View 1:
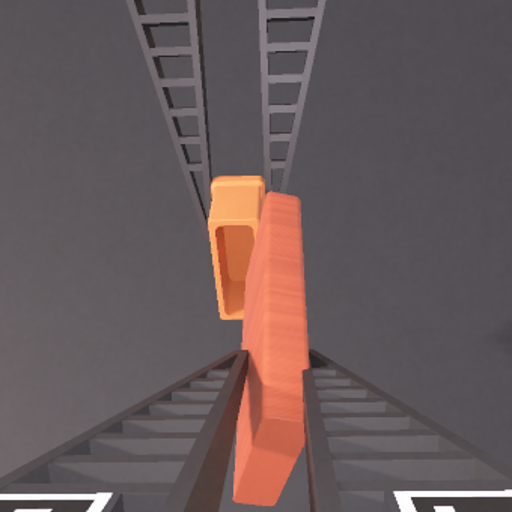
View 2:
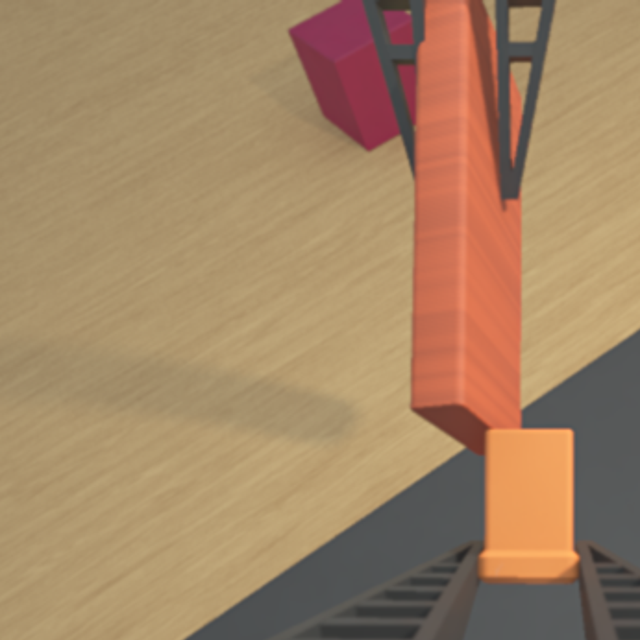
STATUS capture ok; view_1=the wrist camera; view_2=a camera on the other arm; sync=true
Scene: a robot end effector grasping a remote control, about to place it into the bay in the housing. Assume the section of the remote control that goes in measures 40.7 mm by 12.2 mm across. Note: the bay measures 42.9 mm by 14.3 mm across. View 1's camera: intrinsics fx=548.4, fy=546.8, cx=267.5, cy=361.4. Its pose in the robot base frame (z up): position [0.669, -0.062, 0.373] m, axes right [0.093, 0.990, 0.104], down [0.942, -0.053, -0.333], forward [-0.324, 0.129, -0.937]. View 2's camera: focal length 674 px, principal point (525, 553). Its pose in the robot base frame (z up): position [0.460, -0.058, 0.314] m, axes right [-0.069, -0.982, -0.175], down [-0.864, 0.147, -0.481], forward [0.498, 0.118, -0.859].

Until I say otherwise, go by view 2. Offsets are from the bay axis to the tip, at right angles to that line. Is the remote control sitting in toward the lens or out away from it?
in

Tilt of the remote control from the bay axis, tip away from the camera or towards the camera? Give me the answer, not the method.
towards

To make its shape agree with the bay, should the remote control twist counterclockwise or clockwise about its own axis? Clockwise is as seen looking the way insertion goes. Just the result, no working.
counterclockwise

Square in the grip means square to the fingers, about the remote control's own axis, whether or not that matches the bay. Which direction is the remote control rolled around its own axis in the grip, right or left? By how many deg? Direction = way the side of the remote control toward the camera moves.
left, 15°
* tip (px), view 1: (271, 242)
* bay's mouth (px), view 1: (238, 273)
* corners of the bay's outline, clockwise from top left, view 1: (214, 225), (253, 224), (259, 315), (225, 316)
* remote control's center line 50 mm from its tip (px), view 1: (270, 336)
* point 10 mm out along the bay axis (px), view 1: (236, 288)
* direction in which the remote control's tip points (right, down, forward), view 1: [0.01, -0.73, 0.68]
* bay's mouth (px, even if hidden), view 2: (531, 451)
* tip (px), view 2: (471, 433)
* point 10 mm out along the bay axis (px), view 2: (531, 412)
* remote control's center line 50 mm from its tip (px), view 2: (473, 228)
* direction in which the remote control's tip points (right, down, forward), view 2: [0.00, 0.99, -0.10]
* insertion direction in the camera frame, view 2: [0.00, 1.00, -0.05]
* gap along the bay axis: 0.12 cm
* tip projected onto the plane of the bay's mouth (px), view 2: (471, 438)
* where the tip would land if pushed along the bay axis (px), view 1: (271, 240)
